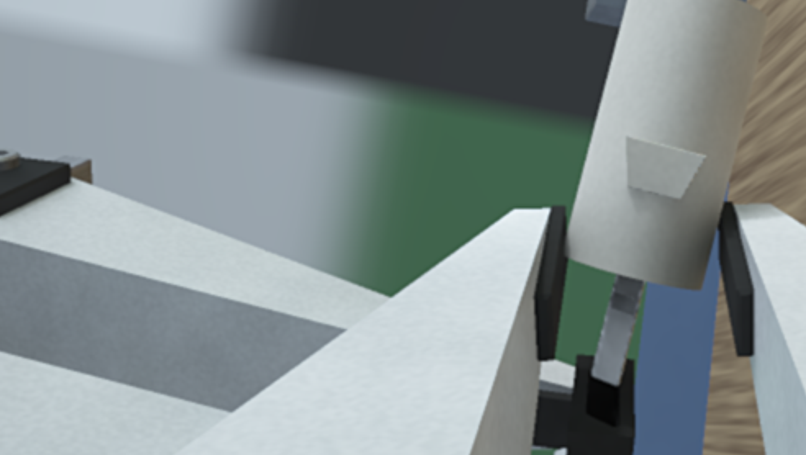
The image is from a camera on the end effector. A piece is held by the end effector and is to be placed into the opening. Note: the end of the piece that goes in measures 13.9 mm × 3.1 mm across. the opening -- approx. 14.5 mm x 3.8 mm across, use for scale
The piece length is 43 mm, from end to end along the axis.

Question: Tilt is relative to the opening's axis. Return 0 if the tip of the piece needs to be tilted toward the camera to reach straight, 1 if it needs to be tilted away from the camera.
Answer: 1
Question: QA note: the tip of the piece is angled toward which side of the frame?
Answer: Left
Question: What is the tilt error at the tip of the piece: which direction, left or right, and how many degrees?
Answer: Left, 8°
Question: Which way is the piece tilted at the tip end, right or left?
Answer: Left
